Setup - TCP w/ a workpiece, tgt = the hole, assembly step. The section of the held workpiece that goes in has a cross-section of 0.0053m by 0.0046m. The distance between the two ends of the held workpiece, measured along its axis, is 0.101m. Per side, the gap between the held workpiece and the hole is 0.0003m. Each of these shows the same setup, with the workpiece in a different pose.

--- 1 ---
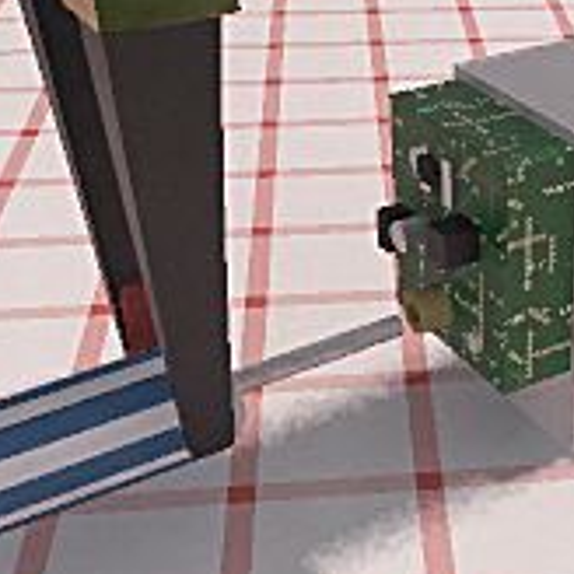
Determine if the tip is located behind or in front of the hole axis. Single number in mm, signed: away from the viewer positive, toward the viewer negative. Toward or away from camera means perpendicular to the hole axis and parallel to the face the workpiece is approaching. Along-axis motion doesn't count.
-1.1

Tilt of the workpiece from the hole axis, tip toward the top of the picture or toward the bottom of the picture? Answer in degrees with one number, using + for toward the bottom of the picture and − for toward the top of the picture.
-1

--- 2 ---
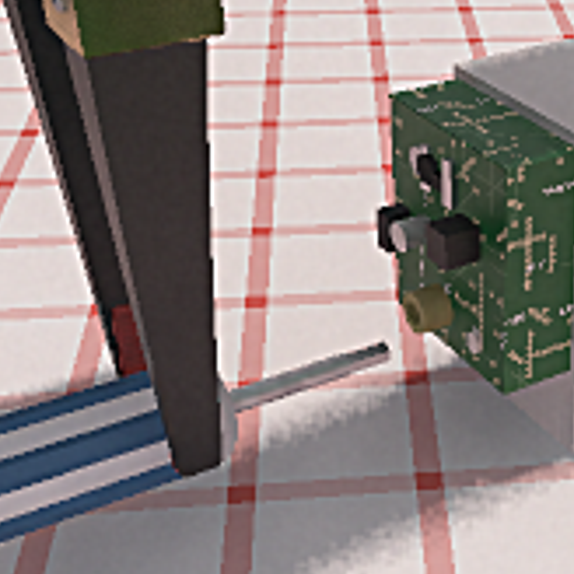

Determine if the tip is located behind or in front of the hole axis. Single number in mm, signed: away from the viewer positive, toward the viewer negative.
5.1

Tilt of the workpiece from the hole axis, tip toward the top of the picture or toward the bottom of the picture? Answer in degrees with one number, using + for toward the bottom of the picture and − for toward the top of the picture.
0

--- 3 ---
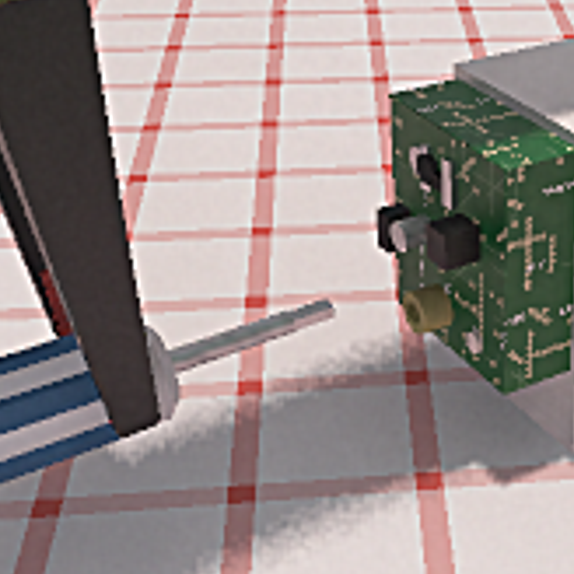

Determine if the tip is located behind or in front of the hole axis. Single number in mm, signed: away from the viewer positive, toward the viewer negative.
9.4

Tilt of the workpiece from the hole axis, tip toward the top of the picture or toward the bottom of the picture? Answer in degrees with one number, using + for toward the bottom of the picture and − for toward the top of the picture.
-2

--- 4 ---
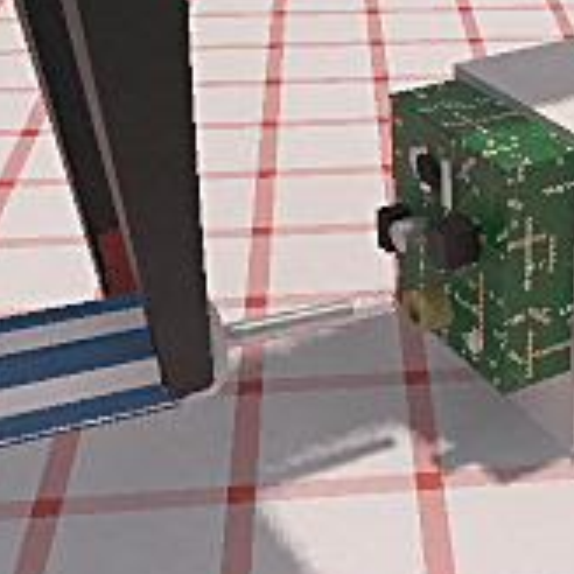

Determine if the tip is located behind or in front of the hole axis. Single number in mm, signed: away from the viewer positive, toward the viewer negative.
-2.9

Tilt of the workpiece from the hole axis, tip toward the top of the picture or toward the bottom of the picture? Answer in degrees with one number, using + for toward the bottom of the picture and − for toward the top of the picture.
5

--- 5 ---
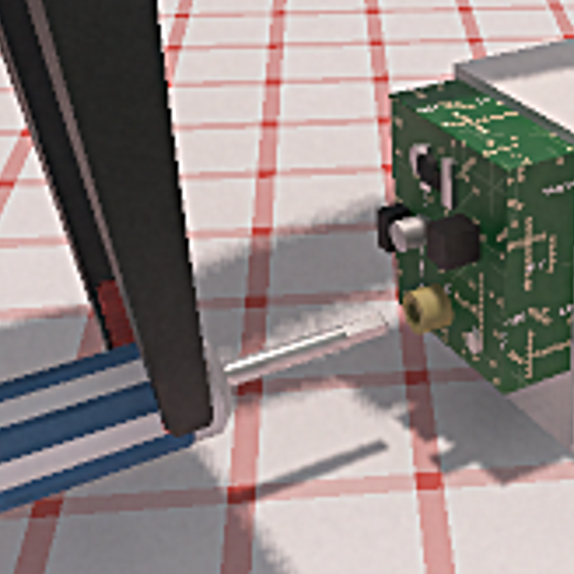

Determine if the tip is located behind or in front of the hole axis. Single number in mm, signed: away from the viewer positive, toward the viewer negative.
0.1

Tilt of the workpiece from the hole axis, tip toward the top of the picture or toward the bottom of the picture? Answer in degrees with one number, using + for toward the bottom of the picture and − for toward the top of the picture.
0

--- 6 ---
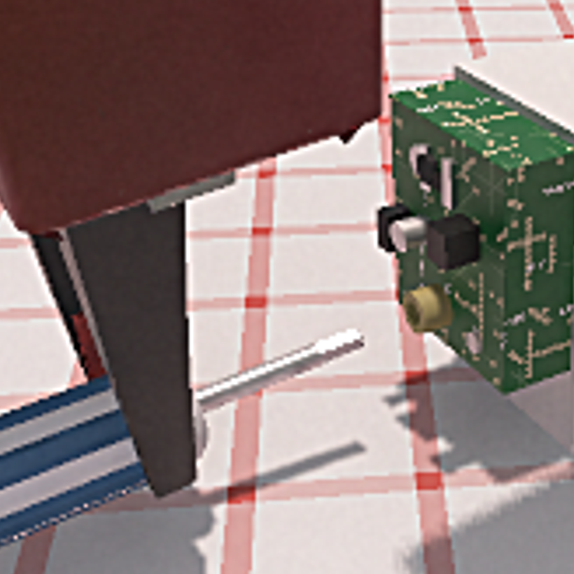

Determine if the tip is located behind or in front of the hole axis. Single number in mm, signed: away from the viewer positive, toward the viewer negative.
3.9

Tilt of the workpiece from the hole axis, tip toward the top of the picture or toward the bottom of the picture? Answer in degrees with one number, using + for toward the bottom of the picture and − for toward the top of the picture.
-3
